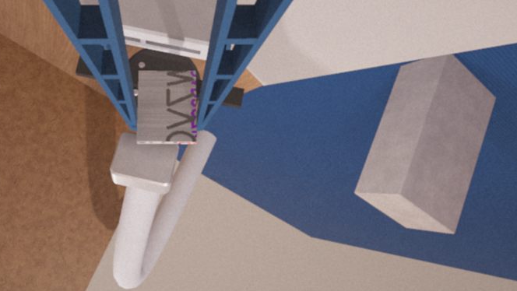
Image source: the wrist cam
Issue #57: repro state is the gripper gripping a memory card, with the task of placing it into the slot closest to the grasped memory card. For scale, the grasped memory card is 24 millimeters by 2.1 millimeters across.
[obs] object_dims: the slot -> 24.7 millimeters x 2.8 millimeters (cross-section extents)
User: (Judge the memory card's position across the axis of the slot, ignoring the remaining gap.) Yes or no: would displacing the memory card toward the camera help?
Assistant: No
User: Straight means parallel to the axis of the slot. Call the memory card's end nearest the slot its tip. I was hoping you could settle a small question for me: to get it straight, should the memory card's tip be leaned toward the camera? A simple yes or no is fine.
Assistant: Yes
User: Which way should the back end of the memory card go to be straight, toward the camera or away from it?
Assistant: Away from the camera, by 3°.
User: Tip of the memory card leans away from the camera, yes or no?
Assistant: Yes
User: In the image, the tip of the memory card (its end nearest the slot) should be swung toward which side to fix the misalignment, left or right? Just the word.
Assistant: right
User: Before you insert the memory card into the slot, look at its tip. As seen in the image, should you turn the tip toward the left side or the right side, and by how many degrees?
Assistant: The right side, 11 degrees
